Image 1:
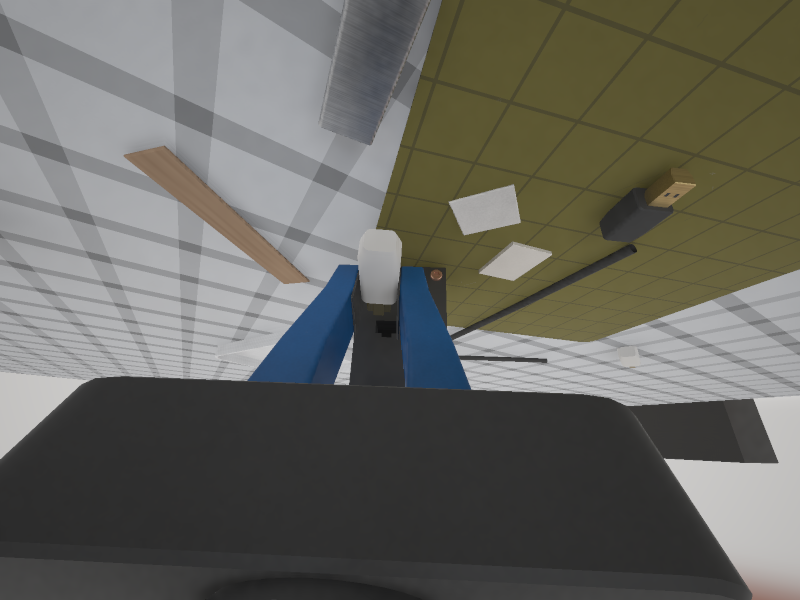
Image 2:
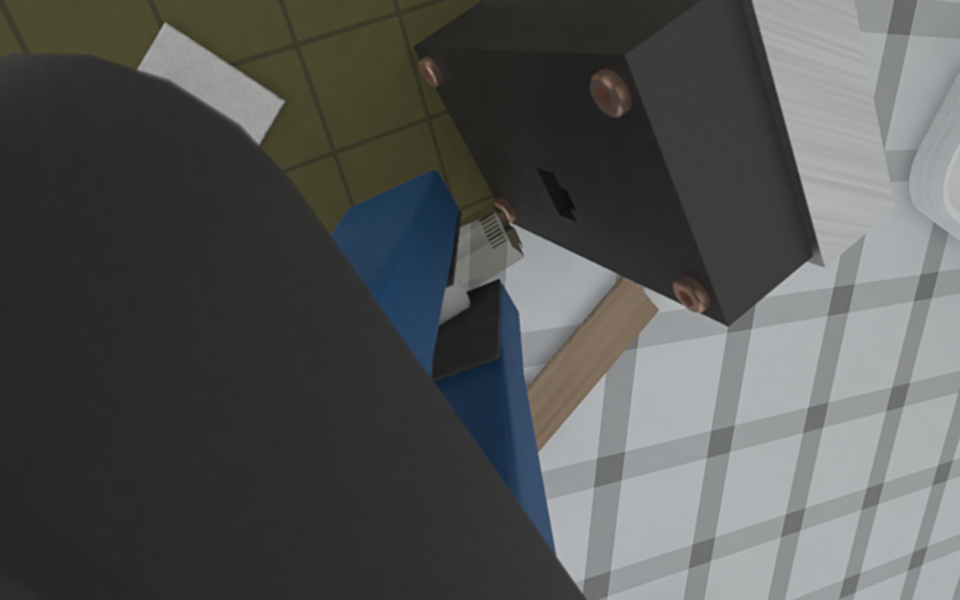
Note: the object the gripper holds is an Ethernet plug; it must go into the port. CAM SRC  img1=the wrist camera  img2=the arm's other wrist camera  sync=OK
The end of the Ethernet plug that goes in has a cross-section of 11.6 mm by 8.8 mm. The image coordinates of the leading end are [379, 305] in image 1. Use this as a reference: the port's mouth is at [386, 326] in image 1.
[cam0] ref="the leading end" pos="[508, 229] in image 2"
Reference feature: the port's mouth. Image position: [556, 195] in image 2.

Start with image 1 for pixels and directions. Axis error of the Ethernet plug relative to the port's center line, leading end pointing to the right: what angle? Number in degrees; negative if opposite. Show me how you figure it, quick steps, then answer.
Leading end at [379, 305]
50 mm back along its center line: [380, 244]
If it were straight, that would be at [371, 252]
The difference has a component of 10.1 px to the right
At about 2.73 px/mm, that's 10.1 / 2.73 = 3.7 mm
Its rear end leans asin(3.7 / 50) = 4° that way, so its leading end points to the left
Answer: -4
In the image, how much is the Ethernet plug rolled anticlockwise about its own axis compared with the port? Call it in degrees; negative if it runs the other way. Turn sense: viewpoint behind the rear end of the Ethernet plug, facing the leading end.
-1
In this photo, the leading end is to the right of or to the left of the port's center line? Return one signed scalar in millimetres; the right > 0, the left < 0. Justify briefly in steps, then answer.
Leading end at [379, 305], port at [386, 326]
Gap along the axis ≈ 9.9 mm
Pushed straight in, it lands at [380, 313]
Its miss has a component of 4.1 px to the left
Scale that way ≈ 1.89 px/mm
Offset = 4.1 / 1.89 = 2.2 mm
Answer: -2.2
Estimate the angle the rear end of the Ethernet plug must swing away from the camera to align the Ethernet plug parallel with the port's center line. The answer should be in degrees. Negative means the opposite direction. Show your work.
If it were straight, the Ethernet plug would be seen about 23° from end-on
It's seen about 27° from end-on
Its rear end leans 27 - 23 = 4° further from the camera, so its leading end points nearer to the camera
Answer: -4
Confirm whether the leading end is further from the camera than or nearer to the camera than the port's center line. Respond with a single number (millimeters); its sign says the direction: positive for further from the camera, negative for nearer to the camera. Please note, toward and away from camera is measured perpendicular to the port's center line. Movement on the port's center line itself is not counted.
+8.3
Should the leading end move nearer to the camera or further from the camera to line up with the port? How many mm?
nearer, 8.3 mm
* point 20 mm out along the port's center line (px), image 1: [385, 312]
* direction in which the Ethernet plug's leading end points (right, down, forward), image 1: [-0.06, 0.47, 0.88]
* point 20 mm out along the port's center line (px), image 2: [477, 253]
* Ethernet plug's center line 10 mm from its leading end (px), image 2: [467, 254]
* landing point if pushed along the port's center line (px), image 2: [544, 202]
